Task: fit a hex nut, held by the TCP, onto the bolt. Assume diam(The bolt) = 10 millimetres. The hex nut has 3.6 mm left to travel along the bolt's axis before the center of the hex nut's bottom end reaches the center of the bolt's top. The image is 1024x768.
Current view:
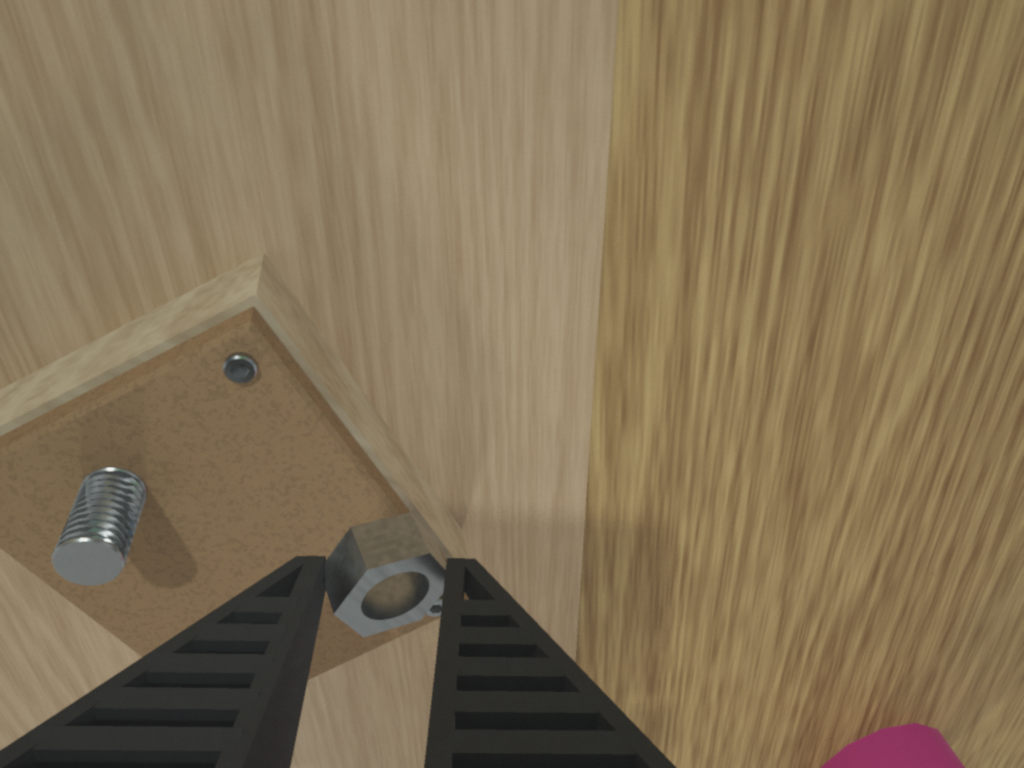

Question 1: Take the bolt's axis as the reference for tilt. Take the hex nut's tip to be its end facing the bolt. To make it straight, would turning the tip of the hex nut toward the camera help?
No
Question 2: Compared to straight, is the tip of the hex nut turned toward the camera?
Yes
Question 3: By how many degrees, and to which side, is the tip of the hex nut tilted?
15.8° to the left
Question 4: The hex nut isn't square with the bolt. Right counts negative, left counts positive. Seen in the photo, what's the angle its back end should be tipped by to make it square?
15.8°
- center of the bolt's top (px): (87,563)
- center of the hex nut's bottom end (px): (378,553)
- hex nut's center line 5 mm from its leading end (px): (388,577)
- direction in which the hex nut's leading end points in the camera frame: [-0.43, -0.60, 0.68]
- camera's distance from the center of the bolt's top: 13.1 cm
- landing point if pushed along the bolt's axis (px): (377,536)
